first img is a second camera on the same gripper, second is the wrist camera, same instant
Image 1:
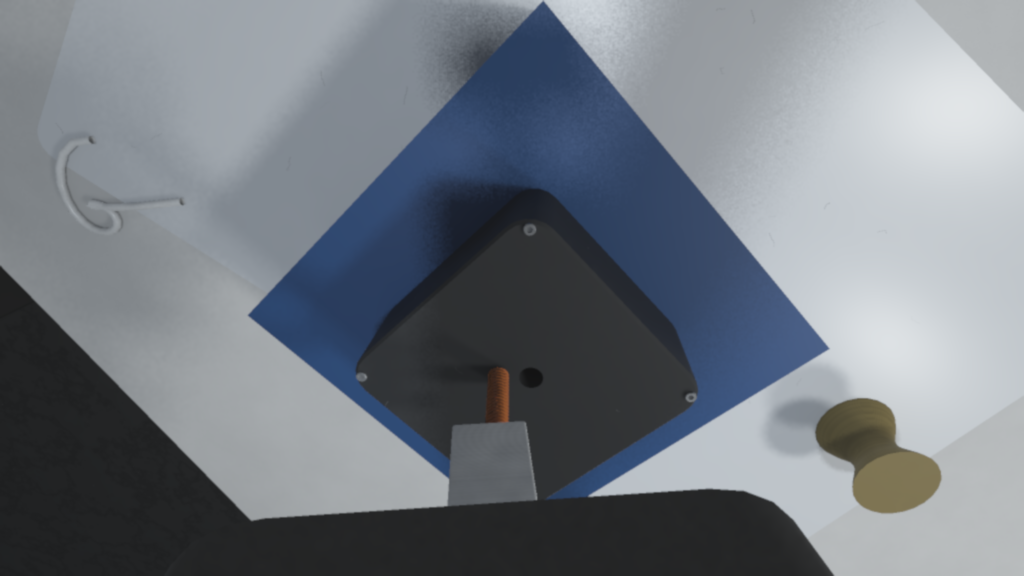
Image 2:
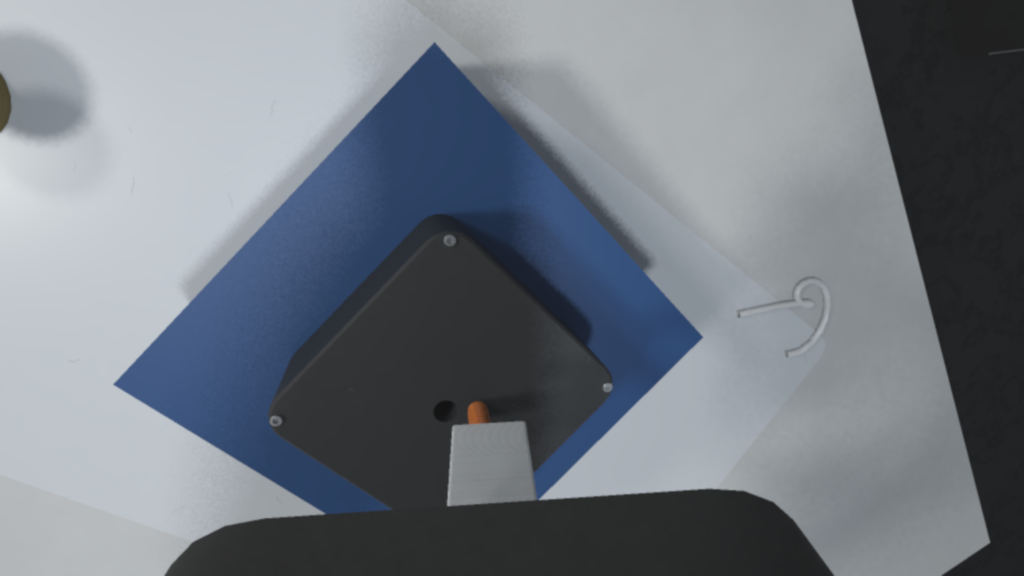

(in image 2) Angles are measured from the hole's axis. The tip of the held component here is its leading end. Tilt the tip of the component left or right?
Left
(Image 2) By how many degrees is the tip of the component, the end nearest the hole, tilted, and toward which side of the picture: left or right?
4° to the right
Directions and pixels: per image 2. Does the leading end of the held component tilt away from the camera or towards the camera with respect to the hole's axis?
Away
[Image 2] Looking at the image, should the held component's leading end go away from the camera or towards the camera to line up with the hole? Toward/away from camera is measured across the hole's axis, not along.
Towards
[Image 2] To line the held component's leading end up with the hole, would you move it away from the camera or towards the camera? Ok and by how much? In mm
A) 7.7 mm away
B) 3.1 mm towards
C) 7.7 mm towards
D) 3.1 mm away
B
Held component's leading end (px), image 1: (498, 375)
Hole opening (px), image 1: (531, 377)
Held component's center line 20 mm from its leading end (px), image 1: (497, 411)
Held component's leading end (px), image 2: (477, 410)
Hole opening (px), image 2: (445, 411)
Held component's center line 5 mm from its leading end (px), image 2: (478, 416)
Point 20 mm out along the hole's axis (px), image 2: (451, 439)
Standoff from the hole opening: 0.6 mm
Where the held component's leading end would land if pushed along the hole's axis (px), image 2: (477, 409)
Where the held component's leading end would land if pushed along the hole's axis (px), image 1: (498, 374)
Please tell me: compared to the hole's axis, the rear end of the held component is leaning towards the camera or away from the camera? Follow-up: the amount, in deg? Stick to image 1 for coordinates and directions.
Away, 4 deg
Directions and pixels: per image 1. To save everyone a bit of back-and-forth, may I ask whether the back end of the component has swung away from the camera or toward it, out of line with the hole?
Away
